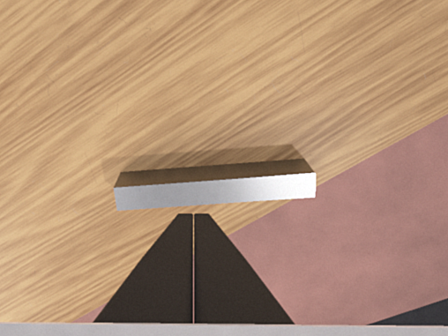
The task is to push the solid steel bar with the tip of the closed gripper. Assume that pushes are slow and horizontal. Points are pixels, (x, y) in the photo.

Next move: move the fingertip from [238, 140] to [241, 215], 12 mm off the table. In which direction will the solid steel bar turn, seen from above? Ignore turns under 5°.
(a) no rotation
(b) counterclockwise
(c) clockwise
c

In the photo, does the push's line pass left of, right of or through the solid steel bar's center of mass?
Right of it

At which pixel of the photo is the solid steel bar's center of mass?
[213, 183]
